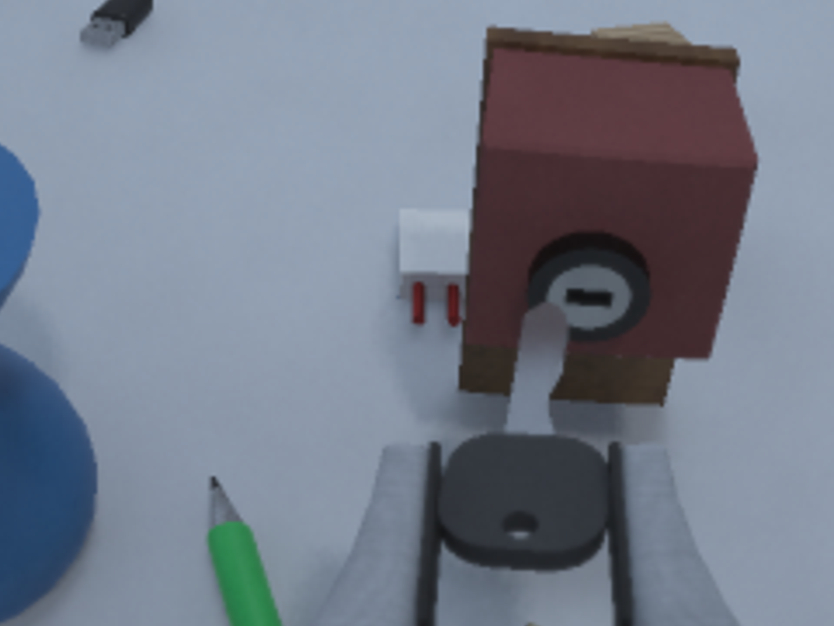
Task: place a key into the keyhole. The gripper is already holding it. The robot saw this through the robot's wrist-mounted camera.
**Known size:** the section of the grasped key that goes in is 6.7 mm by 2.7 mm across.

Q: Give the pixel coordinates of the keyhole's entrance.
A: [589, 297]

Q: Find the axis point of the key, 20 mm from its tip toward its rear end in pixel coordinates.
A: [538, 399]

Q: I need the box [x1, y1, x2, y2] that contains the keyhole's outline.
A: [564, 287, 614, 307]

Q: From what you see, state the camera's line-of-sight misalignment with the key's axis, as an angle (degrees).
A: 37

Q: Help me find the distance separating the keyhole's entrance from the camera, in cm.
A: 16.2 cm

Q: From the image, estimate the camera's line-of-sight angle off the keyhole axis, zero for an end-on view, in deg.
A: 40

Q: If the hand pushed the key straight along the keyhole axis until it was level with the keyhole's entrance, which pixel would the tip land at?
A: [550, 277]

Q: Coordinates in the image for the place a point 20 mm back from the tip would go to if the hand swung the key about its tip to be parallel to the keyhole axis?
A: [547, 408]

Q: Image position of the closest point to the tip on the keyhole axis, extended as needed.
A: [590, 331]

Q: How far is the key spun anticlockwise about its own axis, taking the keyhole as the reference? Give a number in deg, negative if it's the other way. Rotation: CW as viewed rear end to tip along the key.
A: 5

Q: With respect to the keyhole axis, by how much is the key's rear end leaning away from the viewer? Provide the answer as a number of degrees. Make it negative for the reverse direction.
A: -4

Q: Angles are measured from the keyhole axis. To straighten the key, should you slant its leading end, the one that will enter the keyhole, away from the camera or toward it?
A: toward

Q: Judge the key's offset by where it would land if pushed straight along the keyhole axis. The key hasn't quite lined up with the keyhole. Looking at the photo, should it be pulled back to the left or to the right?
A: It should be pulled back to the right.

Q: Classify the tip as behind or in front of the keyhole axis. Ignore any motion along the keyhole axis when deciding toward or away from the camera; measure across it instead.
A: In front

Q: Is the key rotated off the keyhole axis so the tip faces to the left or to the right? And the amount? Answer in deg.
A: 3 degrees right

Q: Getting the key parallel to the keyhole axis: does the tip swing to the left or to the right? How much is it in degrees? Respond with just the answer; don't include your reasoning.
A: 3 degrees left
